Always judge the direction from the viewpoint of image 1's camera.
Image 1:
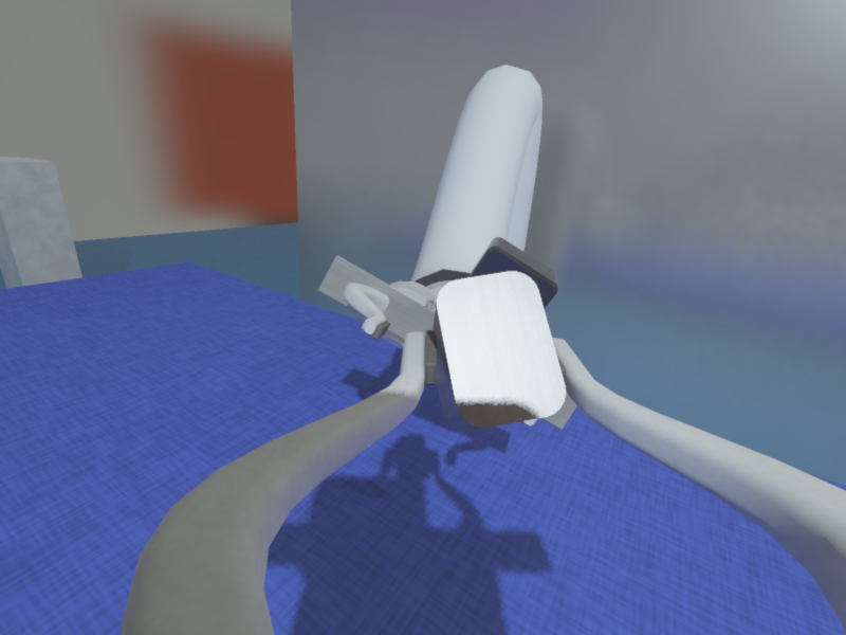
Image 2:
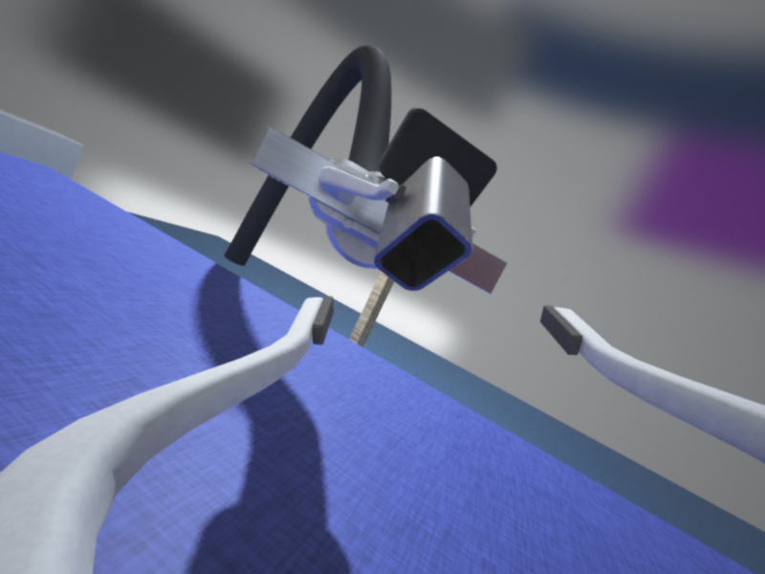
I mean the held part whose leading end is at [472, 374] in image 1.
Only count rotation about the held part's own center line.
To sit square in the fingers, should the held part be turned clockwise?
yes

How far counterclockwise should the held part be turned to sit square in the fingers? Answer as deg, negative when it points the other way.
-12.5
